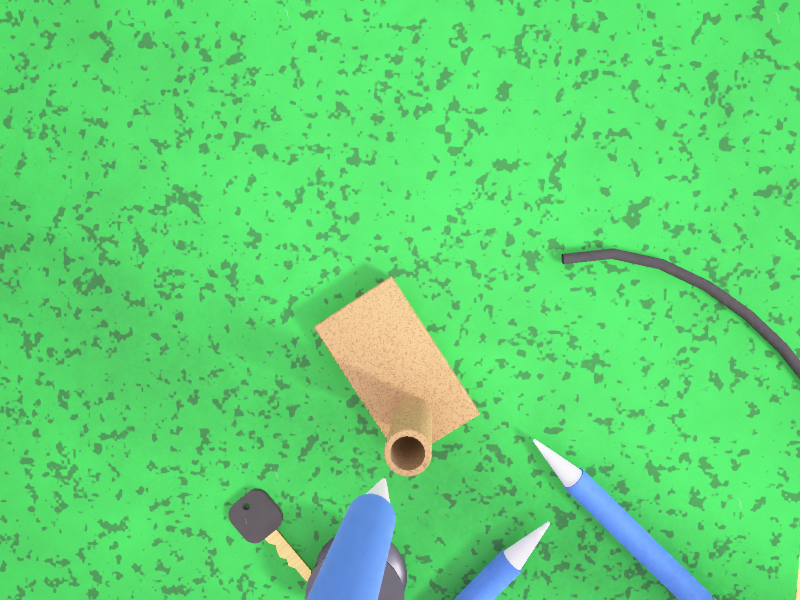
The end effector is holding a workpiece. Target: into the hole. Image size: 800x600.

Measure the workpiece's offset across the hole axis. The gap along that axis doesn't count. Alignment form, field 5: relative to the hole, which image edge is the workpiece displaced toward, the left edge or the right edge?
Left edge
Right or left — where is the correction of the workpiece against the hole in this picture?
Right
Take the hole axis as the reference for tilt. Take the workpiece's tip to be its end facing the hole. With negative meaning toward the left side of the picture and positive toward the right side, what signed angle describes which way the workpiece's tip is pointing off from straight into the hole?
+2.0°
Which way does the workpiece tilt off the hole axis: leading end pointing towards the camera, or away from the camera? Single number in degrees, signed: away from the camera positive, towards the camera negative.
1.0
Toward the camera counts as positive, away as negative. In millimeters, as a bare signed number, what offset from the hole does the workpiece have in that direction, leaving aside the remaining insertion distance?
3.0
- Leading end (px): (383, 480)
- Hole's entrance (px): (407, 453)
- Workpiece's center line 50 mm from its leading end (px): (354, 566)
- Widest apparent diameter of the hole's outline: 35 px
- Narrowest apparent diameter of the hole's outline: 34 px
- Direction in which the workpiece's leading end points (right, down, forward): [0.09, -0.03, 1.00]
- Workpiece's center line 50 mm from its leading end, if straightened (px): (361, 572)
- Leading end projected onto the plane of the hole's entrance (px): (393, 442)
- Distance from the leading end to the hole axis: 7.0 mm
